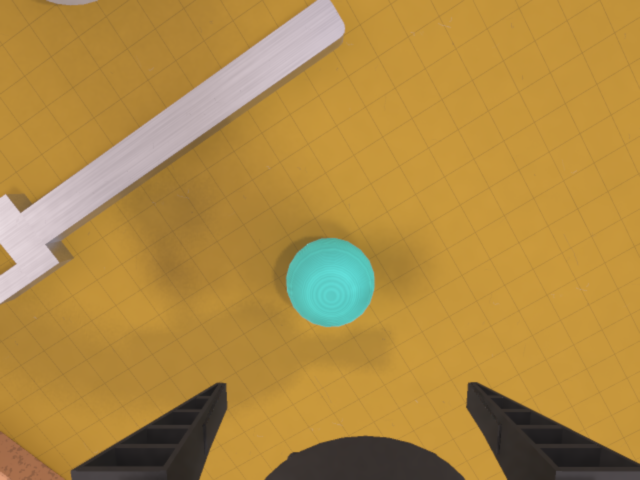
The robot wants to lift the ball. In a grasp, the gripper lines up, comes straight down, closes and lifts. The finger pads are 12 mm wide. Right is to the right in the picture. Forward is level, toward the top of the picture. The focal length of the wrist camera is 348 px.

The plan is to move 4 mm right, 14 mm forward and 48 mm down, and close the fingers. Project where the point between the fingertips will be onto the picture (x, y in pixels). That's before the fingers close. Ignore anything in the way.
(348, 321)

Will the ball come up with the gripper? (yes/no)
no
